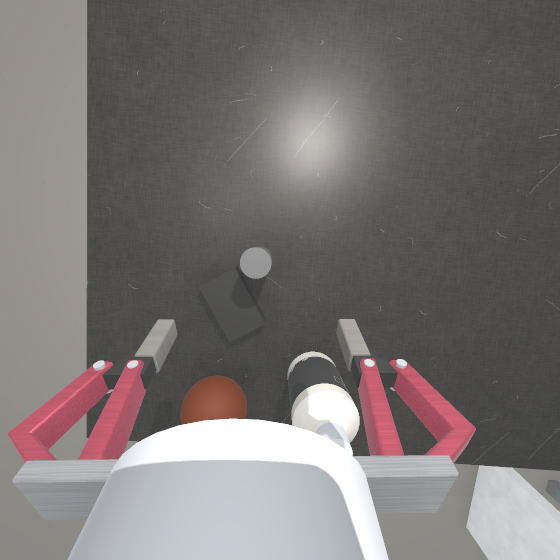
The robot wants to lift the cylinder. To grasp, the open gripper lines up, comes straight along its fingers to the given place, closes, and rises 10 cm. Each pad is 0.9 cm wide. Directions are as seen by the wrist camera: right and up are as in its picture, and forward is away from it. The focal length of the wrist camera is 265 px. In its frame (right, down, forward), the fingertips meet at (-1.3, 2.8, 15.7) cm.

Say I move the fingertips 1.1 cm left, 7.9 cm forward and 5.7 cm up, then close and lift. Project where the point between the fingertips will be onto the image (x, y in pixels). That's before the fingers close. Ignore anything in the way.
(252, 247)

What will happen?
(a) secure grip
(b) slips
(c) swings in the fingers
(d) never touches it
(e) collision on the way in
b

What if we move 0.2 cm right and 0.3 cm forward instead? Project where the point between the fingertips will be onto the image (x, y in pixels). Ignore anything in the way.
(260, 326)

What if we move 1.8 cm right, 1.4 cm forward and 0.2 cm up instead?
(286, 320)
